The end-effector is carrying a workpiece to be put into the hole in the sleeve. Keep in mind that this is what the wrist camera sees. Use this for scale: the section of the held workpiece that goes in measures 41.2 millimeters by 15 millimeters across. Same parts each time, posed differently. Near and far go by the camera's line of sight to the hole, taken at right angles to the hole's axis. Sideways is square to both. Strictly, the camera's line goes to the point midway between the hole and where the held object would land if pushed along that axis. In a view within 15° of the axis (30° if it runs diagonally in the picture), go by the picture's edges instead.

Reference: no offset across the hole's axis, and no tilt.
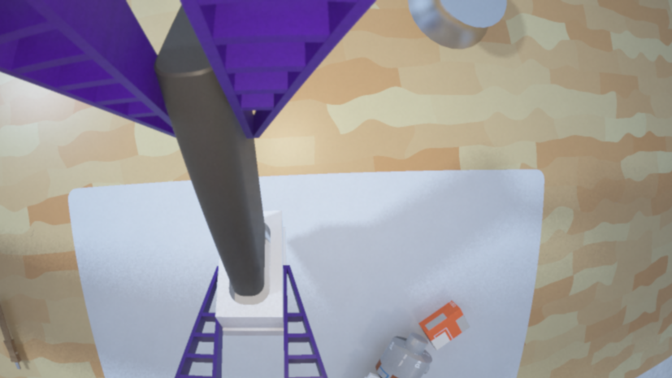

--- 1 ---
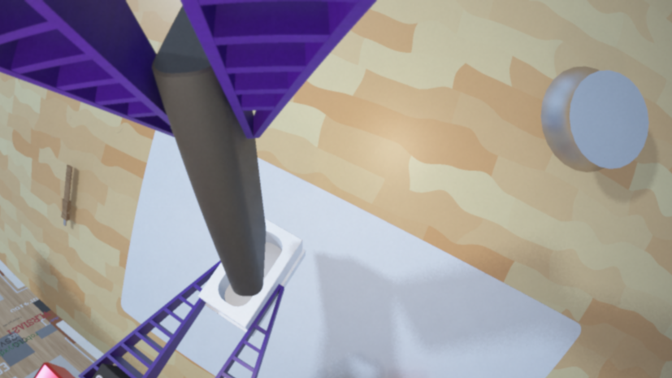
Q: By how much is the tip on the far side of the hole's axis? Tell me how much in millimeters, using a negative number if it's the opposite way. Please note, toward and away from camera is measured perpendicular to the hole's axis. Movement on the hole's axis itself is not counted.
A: -2

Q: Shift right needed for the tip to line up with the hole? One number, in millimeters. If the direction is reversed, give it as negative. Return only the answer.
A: -2

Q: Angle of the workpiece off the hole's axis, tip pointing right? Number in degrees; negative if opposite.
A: -4

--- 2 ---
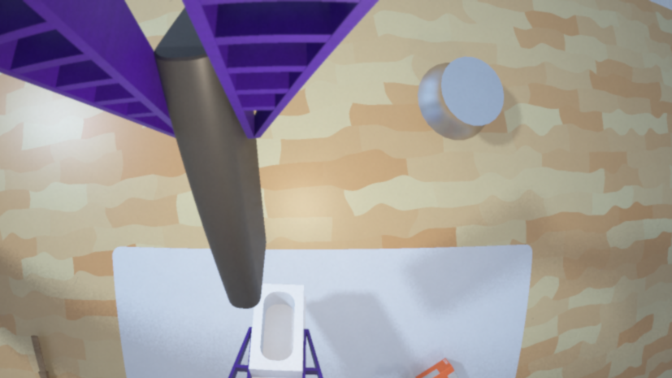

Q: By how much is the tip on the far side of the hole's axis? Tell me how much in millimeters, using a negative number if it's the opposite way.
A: 5

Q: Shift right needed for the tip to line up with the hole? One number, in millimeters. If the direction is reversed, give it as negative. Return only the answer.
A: 11

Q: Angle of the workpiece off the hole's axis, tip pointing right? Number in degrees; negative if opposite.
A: 0
